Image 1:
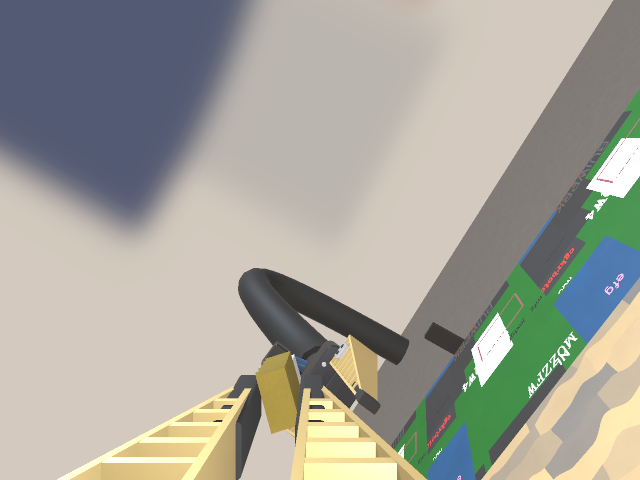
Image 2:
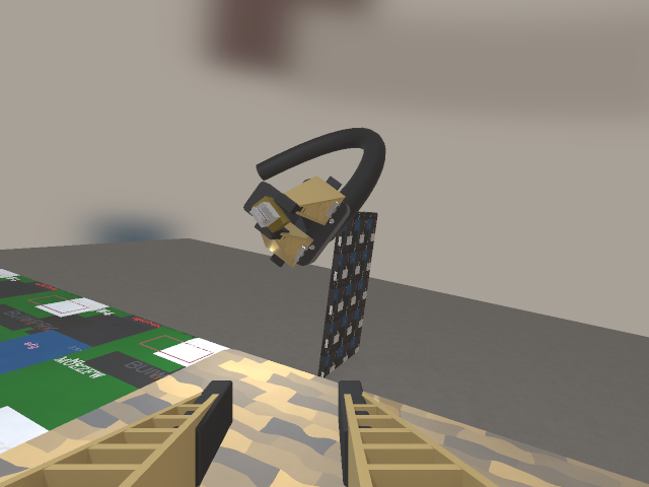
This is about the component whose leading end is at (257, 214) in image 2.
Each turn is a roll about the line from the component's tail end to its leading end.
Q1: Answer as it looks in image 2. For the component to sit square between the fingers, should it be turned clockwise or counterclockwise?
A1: Counterclockwise
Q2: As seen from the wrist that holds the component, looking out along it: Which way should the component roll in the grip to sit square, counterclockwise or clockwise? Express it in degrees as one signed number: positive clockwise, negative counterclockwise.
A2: 17
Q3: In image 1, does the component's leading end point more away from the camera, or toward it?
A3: Away
